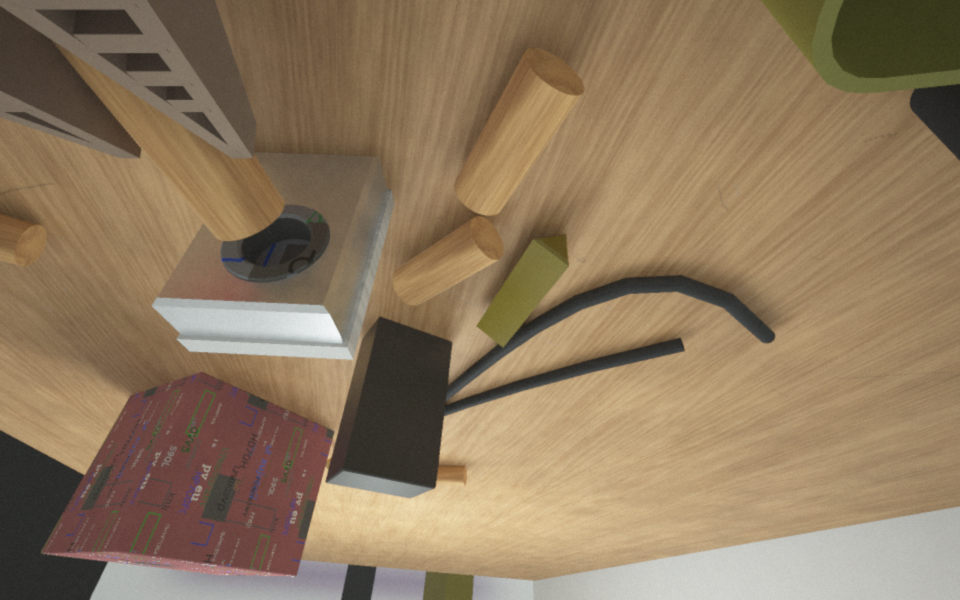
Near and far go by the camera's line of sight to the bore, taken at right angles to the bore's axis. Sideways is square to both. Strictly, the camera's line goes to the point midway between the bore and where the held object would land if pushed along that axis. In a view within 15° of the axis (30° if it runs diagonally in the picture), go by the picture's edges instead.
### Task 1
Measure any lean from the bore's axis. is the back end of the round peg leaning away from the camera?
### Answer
yes
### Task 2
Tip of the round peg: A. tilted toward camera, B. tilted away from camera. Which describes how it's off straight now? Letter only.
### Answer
A
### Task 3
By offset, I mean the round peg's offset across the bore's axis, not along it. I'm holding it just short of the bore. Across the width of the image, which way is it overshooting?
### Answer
To the left.
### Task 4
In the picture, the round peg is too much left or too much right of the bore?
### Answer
Too much left
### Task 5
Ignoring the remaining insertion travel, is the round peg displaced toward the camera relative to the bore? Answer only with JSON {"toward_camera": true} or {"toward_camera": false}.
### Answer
{"toward_camera": true}
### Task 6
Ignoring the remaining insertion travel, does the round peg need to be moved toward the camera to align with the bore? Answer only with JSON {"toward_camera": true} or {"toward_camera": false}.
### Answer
{"toward_camera": false}
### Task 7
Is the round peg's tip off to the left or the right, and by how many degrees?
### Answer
The right, 6.0°
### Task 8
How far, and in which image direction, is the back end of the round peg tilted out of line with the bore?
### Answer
6.0° to the left
